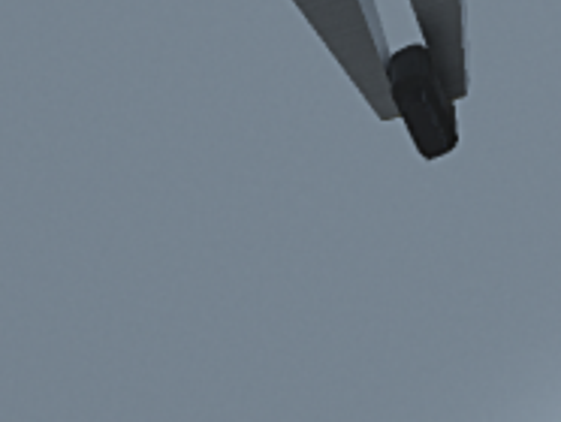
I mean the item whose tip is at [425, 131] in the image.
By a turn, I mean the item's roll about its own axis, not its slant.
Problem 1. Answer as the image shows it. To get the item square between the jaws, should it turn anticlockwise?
No
